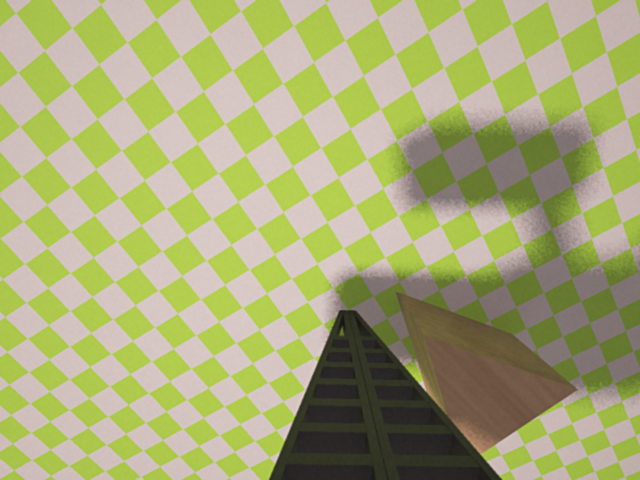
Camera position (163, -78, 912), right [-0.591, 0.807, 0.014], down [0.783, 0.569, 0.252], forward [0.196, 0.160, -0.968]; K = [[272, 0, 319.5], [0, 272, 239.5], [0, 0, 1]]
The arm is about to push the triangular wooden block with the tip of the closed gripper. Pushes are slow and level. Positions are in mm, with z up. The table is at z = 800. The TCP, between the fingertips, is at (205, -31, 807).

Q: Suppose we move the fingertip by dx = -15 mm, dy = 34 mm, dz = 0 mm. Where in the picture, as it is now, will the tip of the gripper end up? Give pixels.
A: (428, 332)

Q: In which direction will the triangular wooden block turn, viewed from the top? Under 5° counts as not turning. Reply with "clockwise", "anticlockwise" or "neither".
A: clockwise

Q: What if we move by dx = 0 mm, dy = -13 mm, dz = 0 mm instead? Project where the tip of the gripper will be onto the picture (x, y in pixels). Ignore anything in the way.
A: (322, 299)

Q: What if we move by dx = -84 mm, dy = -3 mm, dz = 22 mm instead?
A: (522, 139)

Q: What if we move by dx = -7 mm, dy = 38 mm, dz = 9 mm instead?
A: (432, 363)
